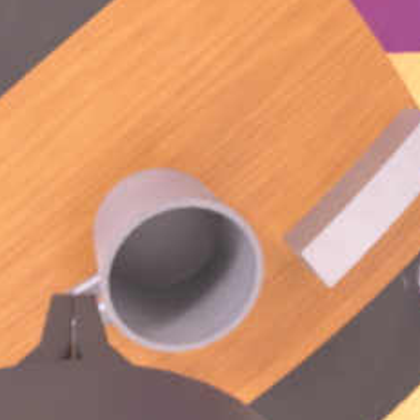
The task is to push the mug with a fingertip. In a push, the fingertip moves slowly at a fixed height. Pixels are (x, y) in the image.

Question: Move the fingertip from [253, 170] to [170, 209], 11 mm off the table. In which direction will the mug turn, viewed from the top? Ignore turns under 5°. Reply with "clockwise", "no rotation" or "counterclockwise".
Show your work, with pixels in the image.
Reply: In the image, it goes mostly left.
The center of mass is at [158, 254]. Projected to the push's height, it's at [152, 242].
The push's line passes above the center of mass.
Pushing left, above the center of mass, turns it counterclockwise.
Answer: counterclockwise
